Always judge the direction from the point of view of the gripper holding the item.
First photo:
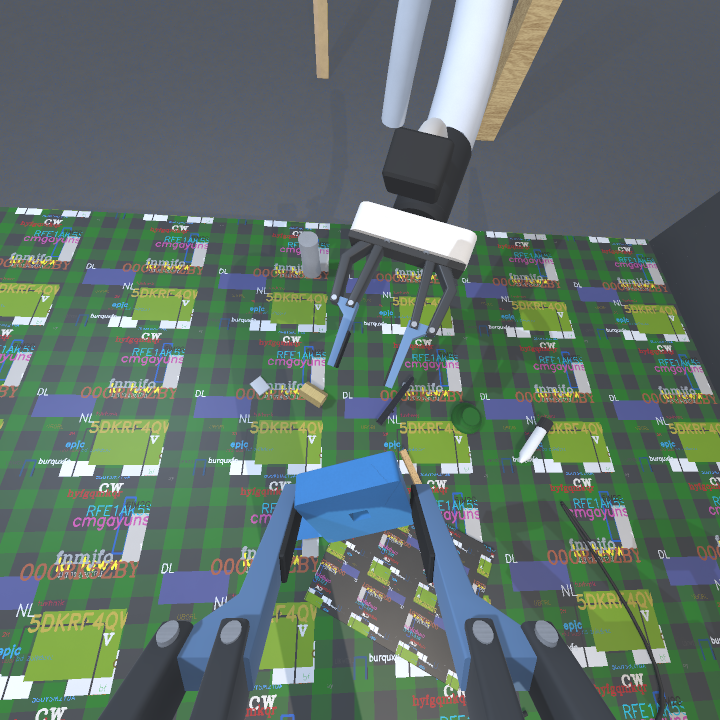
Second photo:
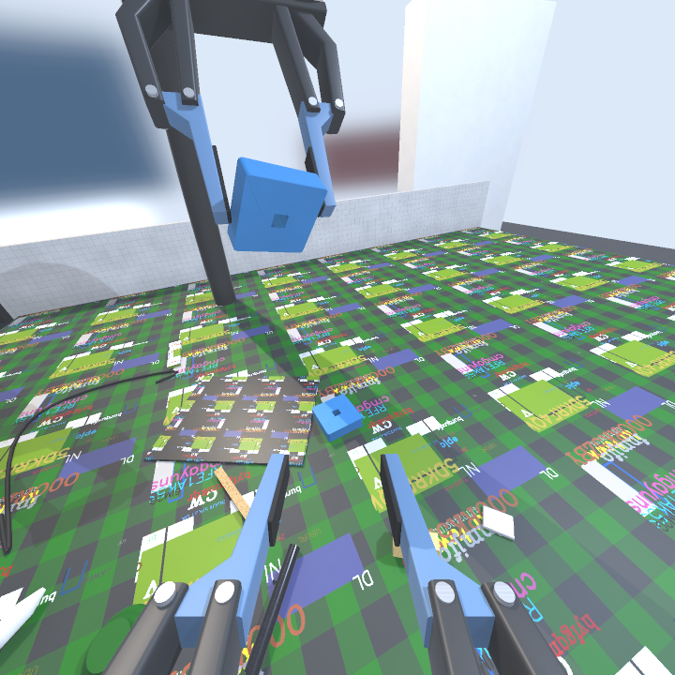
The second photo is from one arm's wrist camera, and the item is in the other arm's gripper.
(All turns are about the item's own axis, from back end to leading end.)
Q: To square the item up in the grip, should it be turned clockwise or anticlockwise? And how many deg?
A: Clockwise, 15.6°
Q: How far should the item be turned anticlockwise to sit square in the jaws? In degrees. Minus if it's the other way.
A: -15.6
